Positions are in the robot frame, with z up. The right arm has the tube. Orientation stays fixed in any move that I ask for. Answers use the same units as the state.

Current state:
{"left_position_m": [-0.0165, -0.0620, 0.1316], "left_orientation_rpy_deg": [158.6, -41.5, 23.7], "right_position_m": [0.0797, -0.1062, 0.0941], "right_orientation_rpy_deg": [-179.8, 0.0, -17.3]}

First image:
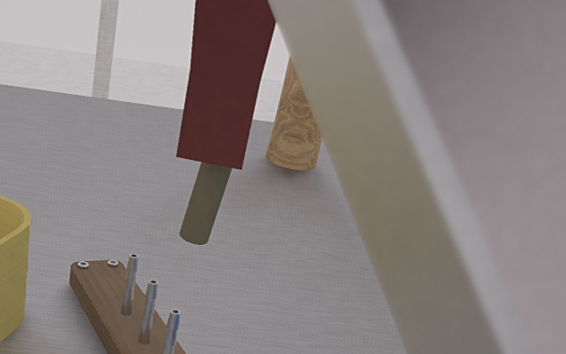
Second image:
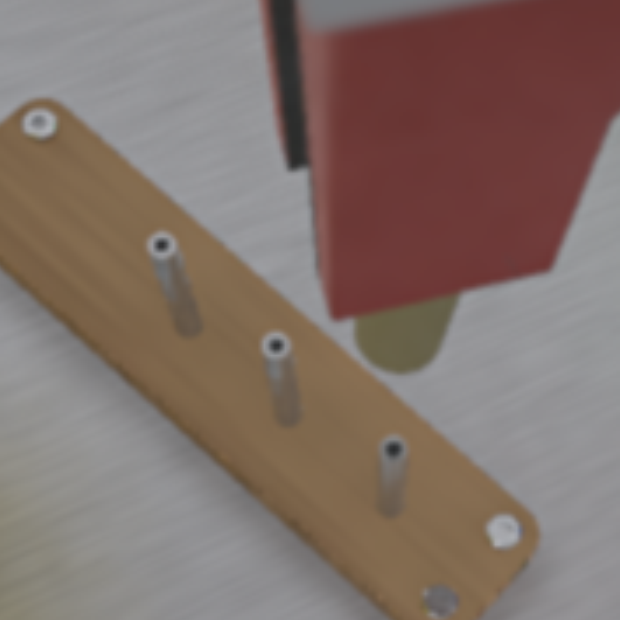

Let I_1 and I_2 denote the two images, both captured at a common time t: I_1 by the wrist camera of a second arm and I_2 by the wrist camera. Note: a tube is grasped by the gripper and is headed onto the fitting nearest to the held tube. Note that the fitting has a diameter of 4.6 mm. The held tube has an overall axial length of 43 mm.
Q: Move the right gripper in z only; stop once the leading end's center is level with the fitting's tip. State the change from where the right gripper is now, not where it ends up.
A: [0.0000, 0.0000, -0.0274]
